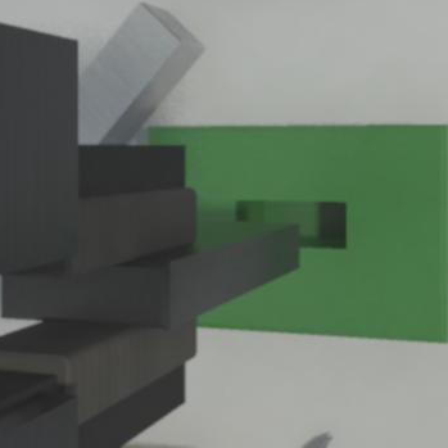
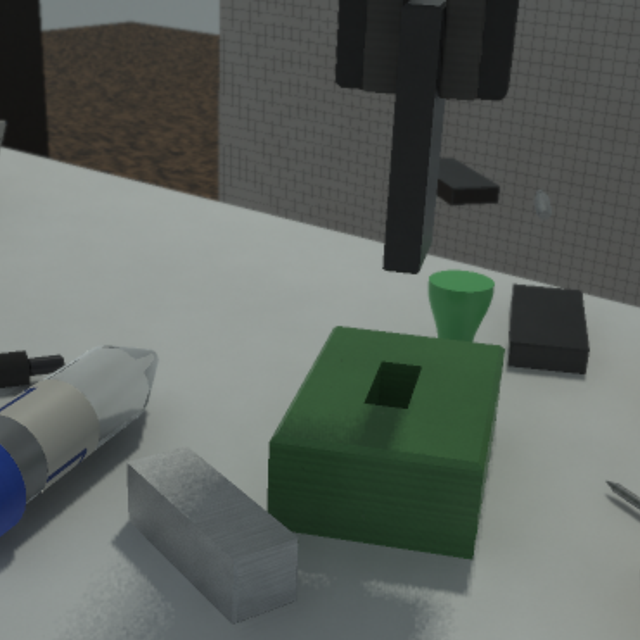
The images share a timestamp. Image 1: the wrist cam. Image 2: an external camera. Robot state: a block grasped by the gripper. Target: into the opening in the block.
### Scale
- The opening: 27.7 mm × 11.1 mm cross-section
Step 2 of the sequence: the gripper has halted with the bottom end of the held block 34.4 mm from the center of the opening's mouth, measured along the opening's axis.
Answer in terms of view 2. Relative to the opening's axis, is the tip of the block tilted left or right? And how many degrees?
0°

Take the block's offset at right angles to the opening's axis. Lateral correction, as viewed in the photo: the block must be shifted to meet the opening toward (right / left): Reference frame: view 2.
Left

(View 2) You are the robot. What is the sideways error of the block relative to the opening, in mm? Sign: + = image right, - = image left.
+0.9 mm
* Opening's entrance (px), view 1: (289, 224)
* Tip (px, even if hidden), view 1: (239, 243)
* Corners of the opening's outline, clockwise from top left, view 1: (235, 200), (346, 202), (346, 249), (235, 245)
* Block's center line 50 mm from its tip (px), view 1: (117, 280)
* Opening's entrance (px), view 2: (394, 384)
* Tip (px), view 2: (408, 257)
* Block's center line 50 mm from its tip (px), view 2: (425, 46)
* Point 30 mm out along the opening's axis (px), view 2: (403, 274)
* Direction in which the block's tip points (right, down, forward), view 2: [-0.05, 0.90, 0.44]
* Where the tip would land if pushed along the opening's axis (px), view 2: (397, 384)
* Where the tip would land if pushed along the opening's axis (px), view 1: (290, 227)

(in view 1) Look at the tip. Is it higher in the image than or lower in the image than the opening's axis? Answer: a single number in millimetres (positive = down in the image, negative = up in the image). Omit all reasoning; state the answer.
+0.9

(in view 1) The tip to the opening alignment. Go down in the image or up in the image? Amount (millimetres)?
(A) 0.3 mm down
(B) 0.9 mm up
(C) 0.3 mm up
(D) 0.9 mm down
B
